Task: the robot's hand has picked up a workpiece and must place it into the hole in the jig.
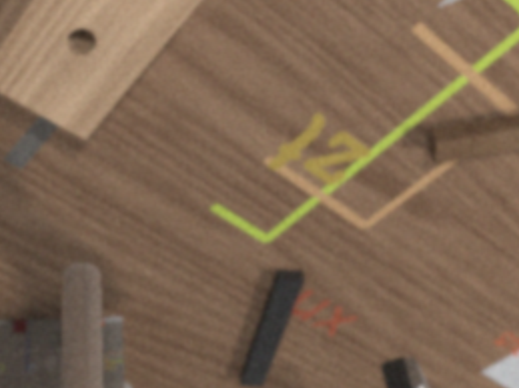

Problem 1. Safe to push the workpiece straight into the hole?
Yes. It's lined up and straight, so slide it straight in.
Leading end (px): [81, 275]
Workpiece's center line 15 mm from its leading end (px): [81, 333]
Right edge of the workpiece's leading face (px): [100, 275]
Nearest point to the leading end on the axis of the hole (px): [81, 276]
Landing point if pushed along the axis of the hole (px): [81, 41]
